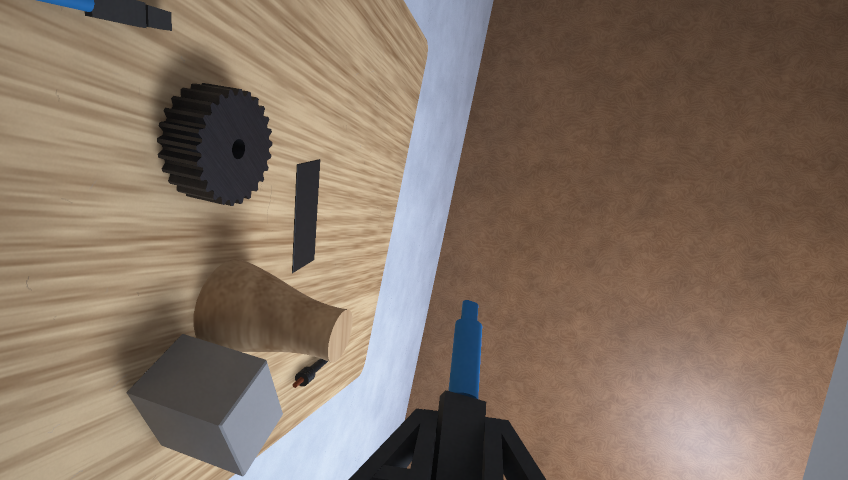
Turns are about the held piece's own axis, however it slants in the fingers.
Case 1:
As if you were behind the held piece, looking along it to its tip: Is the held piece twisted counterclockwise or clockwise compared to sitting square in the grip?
clockwise
